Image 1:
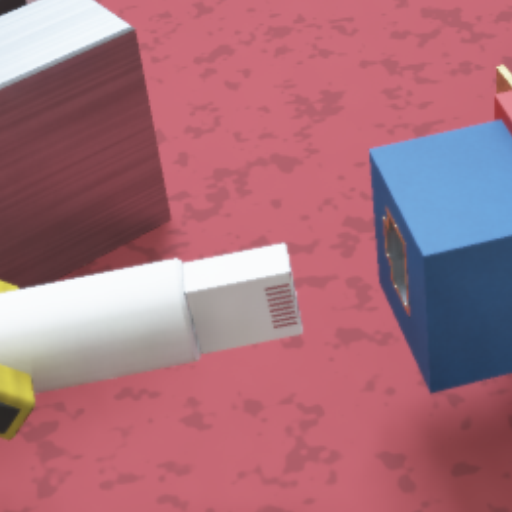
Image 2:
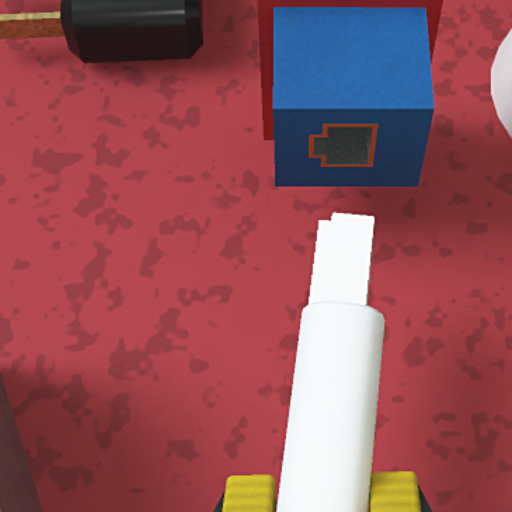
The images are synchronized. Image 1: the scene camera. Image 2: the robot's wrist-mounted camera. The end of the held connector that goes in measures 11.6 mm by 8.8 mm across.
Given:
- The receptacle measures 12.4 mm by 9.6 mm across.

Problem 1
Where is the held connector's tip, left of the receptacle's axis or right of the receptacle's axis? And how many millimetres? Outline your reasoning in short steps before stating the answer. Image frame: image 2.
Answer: Leading end at (353, 228), receptacle at (348, 145)
Gap along the axis ≈ 15.6 mm
Pushed straight in, it lands at (350, 145)
Its miss has a component of 2.1 px right
Scale that way ≈ 5.88 px/mm
Offset = 2.1 / 5.88 = 0.4 mm
Answer: 0.4 mm right

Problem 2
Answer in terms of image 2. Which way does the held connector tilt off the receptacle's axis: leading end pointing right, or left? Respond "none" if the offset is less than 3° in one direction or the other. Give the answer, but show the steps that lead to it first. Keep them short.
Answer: Leading end at (353, 228)
30 mm back along its center line: (333, 411)
If it were straight, that would be at (359, 409)
The difference has a component of 26.5 px left
At about 6.71 px/mm, that's 26.5 / 6.71 = 3.9 mm
Its tail end leans asin(3.9 / 30) = 7° that way, so its leading end points right
Answer: right

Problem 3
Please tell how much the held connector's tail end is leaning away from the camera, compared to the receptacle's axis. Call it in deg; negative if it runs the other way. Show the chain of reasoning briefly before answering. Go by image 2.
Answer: If it were straight, the held connector would be seen about 63° from end-on
It's seen about 67° from end-on
Its tail end leans 67 - 63 = 4° farther from the camera, so its leading end points closer to the camera
Answer: 4

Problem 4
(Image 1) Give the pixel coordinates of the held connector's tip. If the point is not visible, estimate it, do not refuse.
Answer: (294, 288)

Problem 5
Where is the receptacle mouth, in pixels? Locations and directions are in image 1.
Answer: (398, 262)

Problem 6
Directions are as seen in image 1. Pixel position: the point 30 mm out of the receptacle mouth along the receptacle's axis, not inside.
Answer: (195, 310)

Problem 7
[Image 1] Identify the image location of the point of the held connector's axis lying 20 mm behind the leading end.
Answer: (156, 316)

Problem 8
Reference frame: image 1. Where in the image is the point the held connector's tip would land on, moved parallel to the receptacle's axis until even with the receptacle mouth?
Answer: (399, 263)
